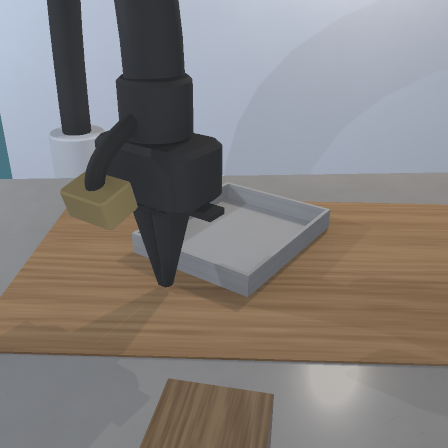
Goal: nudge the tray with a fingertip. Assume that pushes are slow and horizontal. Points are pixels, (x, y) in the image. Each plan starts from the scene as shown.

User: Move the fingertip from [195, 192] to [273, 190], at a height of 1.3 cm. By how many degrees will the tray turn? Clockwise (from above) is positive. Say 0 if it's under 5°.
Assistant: 23

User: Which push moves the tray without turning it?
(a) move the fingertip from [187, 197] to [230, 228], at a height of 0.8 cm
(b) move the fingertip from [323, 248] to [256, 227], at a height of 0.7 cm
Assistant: (a)

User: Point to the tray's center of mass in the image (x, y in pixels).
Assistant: [235, 234]

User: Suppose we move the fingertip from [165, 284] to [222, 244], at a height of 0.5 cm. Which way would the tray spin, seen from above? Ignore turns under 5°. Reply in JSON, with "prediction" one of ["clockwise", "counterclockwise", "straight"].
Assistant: {"prediction": "straight"}

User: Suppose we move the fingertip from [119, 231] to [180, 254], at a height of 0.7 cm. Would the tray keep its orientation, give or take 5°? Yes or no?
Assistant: No

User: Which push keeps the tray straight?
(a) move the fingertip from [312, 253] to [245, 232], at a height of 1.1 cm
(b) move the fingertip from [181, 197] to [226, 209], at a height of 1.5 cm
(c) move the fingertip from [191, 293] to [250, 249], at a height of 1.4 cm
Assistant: (a)

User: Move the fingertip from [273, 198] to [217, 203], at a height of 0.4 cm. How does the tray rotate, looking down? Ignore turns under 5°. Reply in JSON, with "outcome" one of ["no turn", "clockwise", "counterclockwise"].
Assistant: {"outcome": "counterclockwise"}

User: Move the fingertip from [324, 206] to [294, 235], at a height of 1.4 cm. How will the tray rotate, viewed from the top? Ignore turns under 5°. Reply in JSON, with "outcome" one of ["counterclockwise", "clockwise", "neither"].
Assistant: {"outcome": "clockwise"}

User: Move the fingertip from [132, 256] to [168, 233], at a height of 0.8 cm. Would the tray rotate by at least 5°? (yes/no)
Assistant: yes

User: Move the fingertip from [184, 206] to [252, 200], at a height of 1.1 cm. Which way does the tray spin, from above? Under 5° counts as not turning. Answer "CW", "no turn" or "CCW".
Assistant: CW
